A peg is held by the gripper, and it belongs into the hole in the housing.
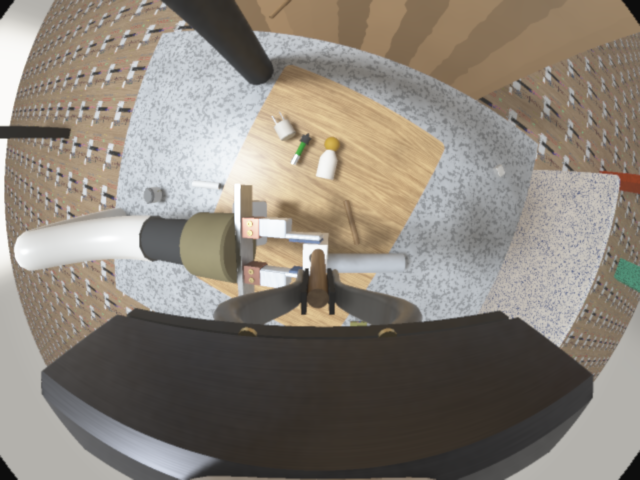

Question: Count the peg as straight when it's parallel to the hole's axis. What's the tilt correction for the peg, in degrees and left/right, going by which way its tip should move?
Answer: 3° right

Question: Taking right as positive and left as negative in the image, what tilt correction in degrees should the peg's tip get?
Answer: 3°

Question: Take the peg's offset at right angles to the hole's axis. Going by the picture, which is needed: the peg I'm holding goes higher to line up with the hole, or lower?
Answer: lower

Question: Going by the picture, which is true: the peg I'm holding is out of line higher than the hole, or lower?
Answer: higher

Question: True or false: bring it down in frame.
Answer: True

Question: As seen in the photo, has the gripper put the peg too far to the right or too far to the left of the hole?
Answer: It has put it too far to the right.
